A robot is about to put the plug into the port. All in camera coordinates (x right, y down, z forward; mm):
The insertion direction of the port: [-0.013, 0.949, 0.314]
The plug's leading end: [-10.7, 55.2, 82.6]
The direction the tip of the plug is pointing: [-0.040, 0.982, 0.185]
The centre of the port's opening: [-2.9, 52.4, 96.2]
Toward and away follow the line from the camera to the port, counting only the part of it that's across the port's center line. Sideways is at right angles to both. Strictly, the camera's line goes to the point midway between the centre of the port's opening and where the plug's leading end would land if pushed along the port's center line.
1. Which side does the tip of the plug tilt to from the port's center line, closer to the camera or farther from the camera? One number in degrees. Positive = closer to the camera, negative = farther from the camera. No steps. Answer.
7
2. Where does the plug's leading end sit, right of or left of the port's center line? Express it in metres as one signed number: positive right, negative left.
-0.0090
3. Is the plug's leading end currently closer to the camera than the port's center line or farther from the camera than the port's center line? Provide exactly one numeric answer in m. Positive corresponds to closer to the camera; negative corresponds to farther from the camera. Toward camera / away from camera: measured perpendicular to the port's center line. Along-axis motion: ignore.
0.0131
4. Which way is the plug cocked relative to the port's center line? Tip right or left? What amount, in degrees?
2° left
